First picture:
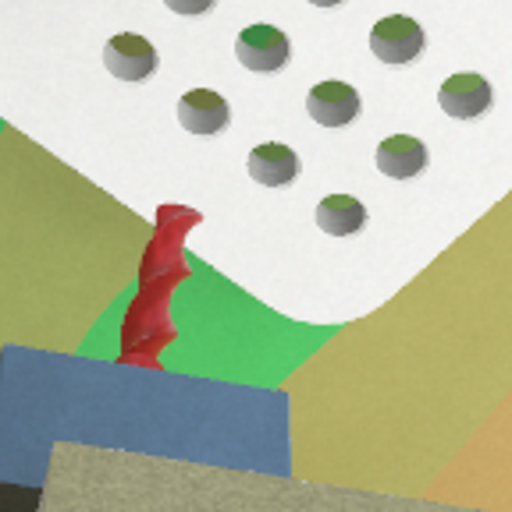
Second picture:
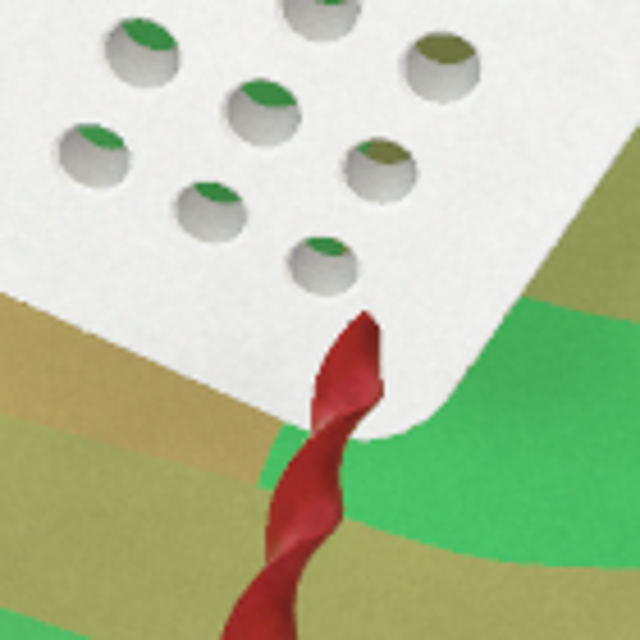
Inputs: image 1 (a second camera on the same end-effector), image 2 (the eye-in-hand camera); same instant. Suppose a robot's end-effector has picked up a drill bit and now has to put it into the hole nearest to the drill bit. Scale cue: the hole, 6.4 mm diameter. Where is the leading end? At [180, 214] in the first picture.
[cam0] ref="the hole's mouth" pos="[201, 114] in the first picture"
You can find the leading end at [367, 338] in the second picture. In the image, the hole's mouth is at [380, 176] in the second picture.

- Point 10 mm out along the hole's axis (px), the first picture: [196, 155]
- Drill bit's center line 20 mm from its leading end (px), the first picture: [159, 295]
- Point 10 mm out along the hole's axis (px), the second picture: [368, 242]
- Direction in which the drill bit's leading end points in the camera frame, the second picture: [0.24, -0.75, 0.62]
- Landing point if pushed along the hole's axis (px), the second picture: [391, 185]
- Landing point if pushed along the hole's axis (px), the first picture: [192, 119]
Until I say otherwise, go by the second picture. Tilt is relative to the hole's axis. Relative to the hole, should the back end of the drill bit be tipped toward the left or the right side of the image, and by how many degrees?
Toward the right side, 7 degrees
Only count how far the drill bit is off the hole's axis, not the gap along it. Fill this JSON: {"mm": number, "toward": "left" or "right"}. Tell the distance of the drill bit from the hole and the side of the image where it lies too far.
{"mm": 1, "toward": "right"}
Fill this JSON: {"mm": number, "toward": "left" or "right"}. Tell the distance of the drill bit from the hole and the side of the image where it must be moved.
{"mm": 1, "toward": "left"}
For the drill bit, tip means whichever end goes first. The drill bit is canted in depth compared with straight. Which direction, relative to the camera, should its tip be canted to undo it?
Away from the camera
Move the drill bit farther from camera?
No
